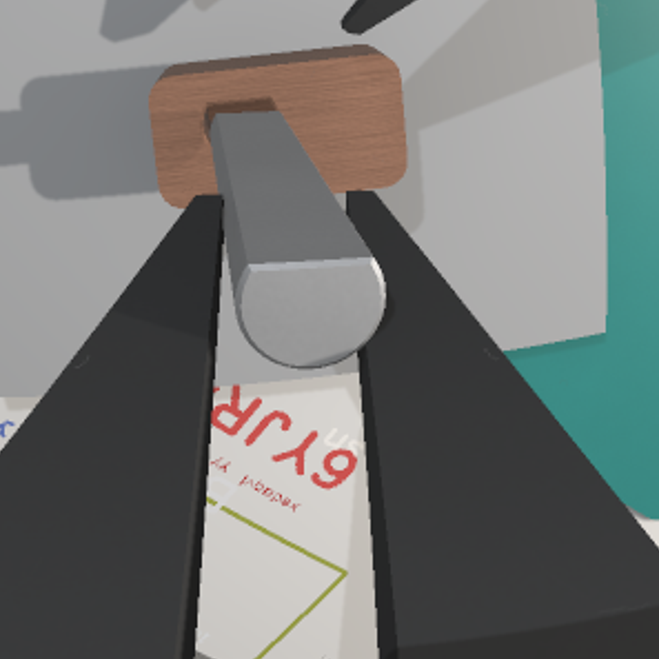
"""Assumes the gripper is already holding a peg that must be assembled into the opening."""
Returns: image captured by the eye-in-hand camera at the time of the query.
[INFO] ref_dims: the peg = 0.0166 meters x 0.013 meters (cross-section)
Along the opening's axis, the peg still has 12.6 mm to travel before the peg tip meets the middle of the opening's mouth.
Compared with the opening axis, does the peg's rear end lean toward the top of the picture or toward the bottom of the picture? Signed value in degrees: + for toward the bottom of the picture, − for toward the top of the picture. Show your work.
Leading end at (248, 133)
50 mm back along its center line: (269, 190)
If it were straight, that would be at (250, 192)
The difference has a component of 1.9 px toward the top of the picture
At about 5.96 px/mm, that's 1.9 / 5.96 = 0.3 mm
Its rear end leans asin(0.3 / 50) = 0° that way
Final answer: 0

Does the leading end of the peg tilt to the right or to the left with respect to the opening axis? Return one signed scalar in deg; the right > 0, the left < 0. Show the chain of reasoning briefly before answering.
Leading end at (248, 133)
50 mm back along its center line: (269, 190)
If it were straight, that would be at (250, 192)
The difference has a component of 18.9 px to the right
At about 6.2 px/mm, that's 18.9 / 6.2 = 3.0 mm
Its rear end leans asin(3.0 / 50) = 3° that way, so its leading end points to the left
Final answer: -3

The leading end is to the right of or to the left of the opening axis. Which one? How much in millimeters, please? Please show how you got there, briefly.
Leading end at (248, 133), opening at (240, 123)
Gap along the axis ≈ 12.6 mm
Pushed straight in, it lands at (248, 123)
Its miss has a component of 7.7 px to the right
Scale that way ≈ 4.38 px/mm
Offset = 7.7 / 4.38 = 1.8 mm
Final answer: right, 1.8 mm

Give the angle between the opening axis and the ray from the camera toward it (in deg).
10°

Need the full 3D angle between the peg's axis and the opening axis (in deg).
4°
